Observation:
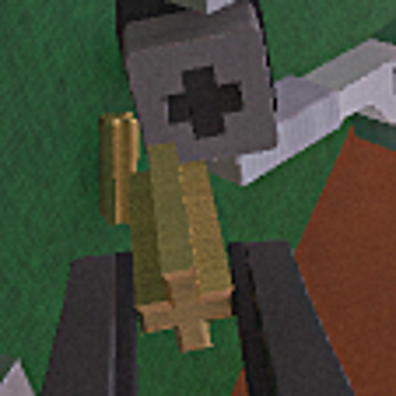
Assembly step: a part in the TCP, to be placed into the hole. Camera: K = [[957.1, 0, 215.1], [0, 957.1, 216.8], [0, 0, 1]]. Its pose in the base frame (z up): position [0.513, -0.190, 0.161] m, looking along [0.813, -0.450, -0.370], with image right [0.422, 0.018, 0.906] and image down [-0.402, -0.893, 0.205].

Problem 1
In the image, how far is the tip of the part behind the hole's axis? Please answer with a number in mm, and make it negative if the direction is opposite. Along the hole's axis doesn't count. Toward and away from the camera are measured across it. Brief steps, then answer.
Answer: Tip at (168, 176), hole at (203, 103)
Gap along the axis ≈ 26.1 mm
Pushed straight in, it lands at (162, 103)
Its miss has a component of 4.7 px toward the viewer
Scale that way ≈ 4.94 px/mm
Offset = 4.7 / 4.94 = 1.0 mm
Answer: -1.0

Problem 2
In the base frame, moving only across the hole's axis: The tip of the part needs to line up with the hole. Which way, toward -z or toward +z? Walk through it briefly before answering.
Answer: Move to the right ≈ 7.5 mm, along [0.48, 0.11, 0.87]
Move away from the viewer ≈ 0.9 mm, along [0.15, -0.99, 0.04]
z: 7.5 × 0.87 + 0.9 × 0.04 = 6.6 mm
Answer: +z

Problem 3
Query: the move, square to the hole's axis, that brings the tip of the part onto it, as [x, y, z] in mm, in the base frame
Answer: [3.7, -0.1, 6.5]

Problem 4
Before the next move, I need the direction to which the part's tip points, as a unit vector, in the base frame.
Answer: [0.85, 0.05, -0.52]

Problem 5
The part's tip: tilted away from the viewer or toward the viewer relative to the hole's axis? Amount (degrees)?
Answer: Away, 3 deg

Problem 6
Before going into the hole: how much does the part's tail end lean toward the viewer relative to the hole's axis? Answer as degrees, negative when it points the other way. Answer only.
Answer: 3
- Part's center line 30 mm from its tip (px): (182, 280)
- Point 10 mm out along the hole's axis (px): (207, 129)
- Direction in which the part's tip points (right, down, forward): [-0.11, -0.50, 0.86]
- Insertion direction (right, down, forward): [-0.08, -0.54, 0.83]
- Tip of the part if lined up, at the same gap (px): (215, 176)
